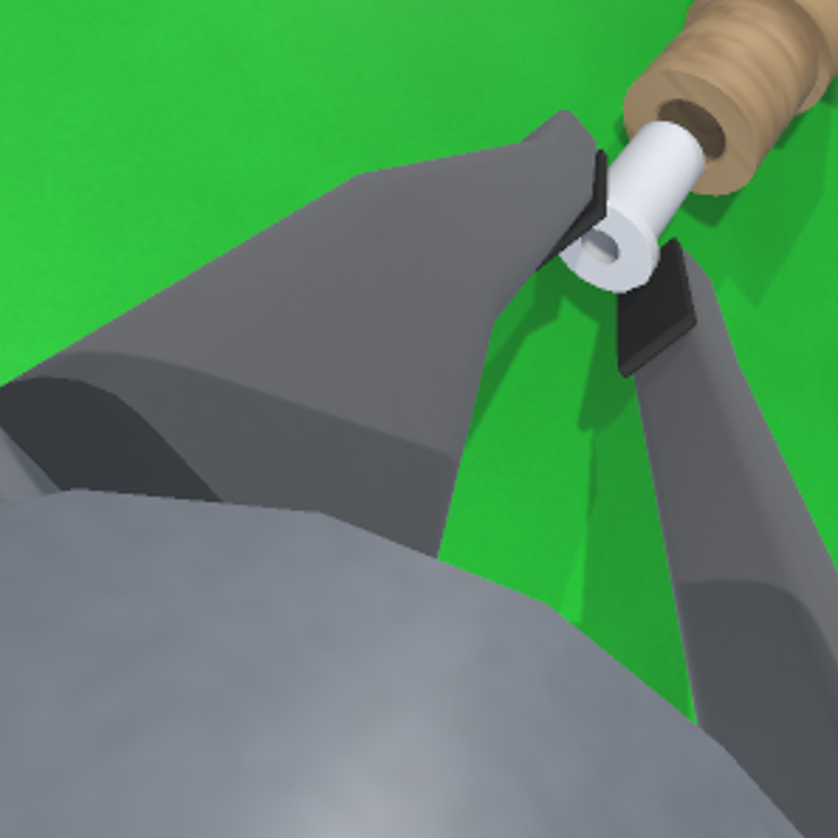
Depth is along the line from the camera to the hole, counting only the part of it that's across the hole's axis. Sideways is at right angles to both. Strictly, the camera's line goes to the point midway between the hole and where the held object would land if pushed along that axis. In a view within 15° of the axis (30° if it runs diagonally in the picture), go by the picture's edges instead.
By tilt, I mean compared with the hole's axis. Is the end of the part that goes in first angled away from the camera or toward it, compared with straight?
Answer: away

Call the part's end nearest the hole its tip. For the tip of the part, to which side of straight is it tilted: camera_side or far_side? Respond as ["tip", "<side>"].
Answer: ["tip", "far_side"]

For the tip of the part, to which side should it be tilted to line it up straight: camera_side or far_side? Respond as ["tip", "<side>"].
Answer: ["tip", "camera_side"]

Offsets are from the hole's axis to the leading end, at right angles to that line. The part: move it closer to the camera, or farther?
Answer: Farther

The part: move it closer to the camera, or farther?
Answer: Farther
